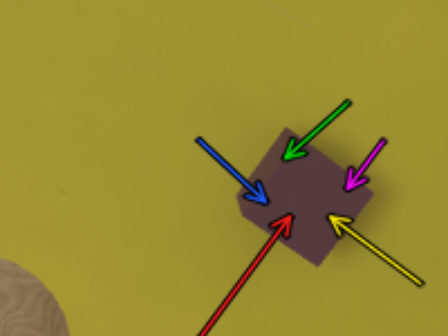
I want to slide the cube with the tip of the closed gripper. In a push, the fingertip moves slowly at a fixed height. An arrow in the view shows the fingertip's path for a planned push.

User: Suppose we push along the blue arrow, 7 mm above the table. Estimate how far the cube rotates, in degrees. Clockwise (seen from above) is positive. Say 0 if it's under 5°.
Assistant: -33
